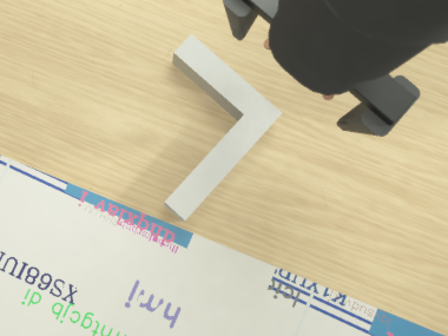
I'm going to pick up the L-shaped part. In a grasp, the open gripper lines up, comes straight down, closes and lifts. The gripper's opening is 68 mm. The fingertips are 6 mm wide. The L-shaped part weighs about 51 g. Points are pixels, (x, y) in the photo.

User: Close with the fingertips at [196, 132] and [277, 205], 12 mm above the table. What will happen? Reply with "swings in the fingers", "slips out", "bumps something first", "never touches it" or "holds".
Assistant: holds
